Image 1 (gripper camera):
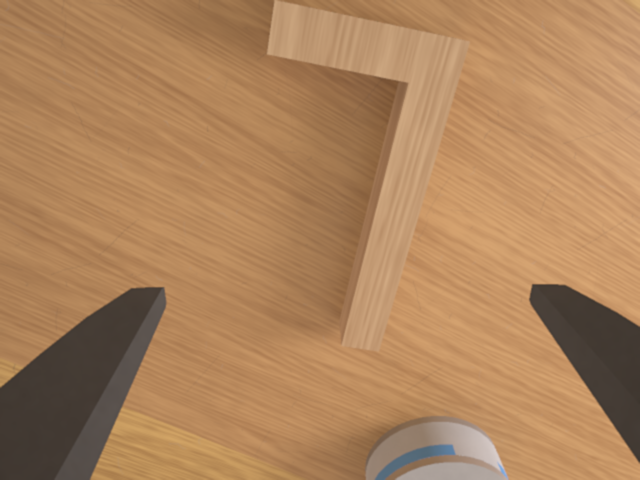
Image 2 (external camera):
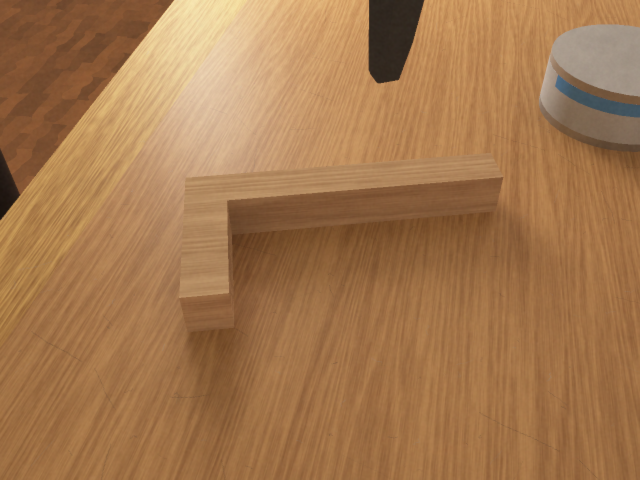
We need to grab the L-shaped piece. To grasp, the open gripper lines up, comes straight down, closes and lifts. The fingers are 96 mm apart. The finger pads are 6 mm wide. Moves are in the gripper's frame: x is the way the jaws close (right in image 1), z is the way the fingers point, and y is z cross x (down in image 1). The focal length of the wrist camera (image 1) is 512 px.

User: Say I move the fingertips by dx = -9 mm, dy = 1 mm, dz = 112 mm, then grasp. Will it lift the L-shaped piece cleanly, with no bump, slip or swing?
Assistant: No.

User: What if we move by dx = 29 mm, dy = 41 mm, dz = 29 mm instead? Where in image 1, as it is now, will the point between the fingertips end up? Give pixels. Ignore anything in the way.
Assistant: (422, 353)

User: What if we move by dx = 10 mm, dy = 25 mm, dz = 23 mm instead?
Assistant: (374, 323)

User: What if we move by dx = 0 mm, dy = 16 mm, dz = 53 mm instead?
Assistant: (338, 258)

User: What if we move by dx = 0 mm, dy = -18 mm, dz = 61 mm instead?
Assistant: (339, 162)
